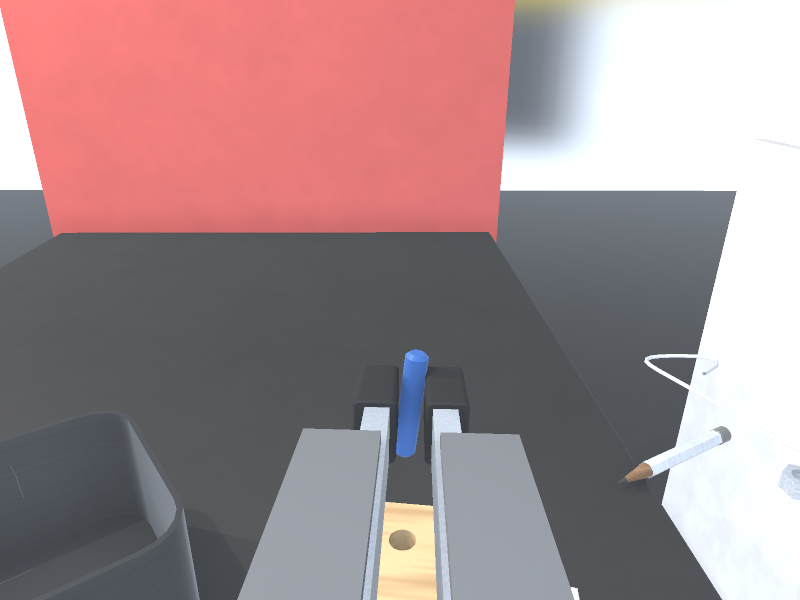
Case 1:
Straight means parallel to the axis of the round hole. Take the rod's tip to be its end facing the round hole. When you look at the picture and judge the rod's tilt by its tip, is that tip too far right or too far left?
The tip is too far left.

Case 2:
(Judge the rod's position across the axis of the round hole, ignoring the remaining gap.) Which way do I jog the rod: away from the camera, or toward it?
toward

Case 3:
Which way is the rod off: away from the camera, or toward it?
away

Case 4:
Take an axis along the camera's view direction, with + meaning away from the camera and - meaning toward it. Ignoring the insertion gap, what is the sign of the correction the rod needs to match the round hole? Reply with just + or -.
-

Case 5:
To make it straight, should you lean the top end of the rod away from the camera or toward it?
toward

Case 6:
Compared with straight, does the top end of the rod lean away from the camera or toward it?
away
